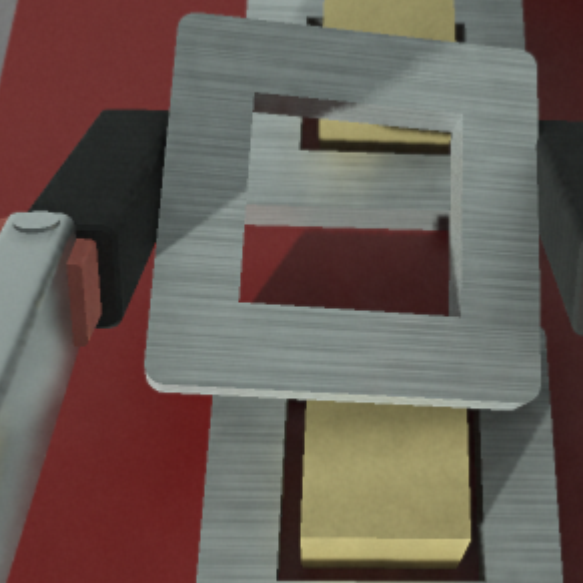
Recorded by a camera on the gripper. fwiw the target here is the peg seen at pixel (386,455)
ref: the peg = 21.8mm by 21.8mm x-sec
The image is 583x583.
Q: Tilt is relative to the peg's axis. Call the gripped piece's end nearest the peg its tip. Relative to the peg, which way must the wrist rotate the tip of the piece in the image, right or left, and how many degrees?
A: Right, 8 degrees

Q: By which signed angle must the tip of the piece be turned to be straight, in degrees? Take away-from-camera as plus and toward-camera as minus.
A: -12°

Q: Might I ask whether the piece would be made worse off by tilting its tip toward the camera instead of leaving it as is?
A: No

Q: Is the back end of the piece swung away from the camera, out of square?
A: No

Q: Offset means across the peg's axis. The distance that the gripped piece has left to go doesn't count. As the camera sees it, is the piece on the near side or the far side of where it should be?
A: the far side

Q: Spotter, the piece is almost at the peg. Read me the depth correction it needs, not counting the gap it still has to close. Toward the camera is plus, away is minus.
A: +28 mm

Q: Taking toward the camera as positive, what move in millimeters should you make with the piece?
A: 28 mm

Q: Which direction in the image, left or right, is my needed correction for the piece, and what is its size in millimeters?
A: Right, 8 mm

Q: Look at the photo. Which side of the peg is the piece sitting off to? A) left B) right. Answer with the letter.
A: A

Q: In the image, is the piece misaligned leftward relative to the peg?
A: Yes
